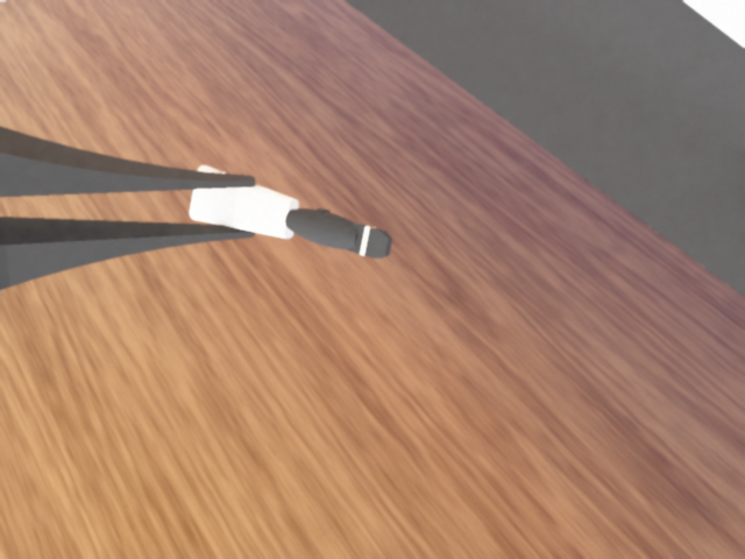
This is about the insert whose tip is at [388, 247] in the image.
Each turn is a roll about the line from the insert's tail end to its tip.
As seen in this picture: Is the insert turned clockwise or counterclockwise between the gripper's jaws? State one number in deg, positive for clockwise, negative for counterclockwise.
18

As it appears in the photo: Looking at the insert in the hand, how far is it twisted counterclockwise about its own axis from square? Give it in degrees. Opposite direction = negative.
-18

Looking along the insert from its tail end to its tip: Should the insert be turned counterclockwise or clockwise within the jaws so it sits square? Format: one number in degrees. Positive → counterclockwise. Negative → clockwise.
-18

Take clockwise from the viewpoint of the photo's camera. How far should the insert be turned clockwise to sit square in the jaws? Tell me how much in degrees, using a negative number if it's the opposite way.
-18

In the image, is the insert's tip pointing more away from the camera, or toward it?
toward
